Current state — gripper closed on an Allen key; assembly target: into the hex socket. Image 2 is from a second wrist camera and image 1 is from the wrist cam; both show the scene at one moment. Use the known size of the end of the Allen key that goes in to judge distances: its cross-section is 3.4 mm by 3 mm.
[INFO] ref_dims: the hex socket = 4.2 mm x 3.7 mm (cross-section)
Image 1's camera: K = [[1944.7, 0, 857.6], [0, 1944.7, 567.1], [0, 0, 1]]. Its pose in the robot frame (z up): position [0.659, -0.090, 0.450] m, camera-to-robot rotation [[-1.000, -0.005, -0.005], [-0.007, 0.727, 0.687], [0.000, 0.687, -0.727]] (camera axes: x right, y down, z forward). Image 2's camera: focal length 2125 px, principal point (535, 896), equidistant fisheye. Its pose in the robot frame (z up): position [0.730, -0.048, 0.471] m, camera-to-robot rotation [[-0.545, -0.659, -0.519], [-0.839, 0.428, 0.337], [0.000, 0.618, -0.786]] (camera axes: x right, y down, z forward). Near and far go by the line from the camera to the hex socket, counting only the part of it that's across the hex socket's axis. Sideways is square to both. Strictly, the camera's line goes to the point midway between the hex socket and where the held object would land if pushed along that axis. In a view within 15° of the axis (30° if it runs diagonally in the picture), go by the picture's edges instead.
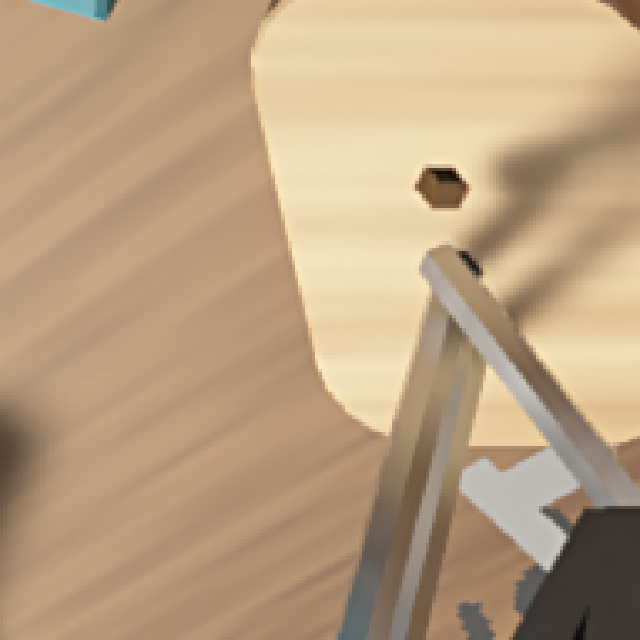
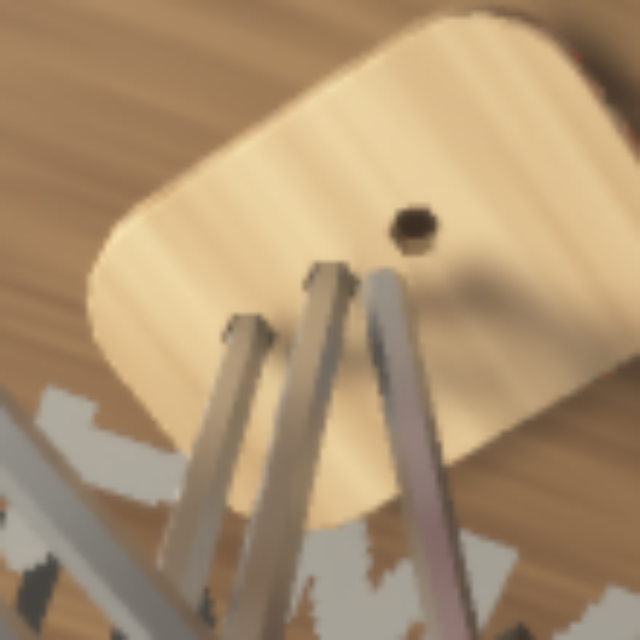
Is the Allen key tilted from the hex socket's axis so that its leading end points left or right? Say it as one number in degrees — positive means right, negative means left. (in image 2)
-16
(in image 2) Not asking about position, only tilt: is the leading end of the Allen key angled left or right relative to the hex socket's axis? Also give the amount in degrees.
Left, 16 degrees
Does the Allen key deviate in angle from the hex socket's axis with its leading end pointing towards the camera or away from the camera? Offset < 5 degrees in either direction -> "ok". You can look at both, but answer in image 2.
Towards
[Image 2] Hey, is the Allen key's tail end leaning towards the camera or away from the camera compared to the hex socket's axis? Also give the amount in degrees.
Away, 31 degrees
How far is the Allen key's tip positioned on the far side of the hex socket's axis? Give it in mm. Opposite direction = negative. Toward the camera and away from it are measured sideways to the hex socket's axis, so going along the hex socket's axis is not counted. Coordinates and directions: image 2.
1.9
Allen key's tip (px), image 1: (437, 260)
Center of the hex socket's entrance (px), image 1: (442, 187)
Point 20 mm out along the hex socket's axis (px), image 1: (395, 352)
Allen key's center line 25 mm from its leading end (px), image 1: (606, 480)
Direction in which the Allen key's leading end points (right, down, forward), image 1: [-0.56, -0.66, 0.50]
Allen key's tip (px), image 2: (381, 279)
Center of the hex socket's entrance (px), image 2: (415, 231)
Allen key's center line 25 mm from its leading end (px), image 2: (444, 590)
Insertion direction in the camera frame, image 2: [0.00, -0.62, 0.79]
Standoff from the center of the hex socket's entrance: 5.5 mm
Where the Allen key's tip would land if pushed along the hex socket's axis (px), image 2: (386, 251)
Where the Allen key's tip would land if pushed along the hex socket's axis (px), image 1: (449, 218)
